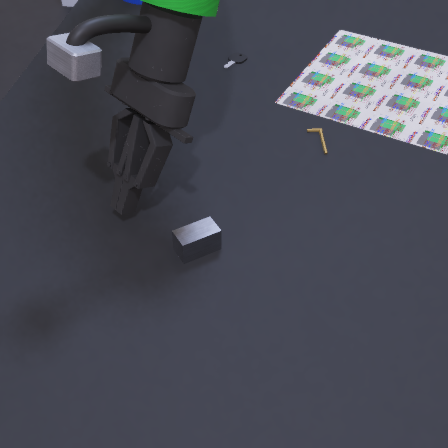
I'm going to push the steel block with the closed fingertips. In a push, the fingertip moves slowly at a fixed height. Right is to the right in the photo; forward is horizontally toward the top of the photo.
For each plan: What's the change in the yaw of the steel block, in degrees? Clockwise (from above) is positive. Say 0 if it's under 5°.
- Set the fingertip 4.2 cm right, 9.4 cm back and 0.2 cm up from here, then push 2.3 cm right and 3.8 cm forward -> 0
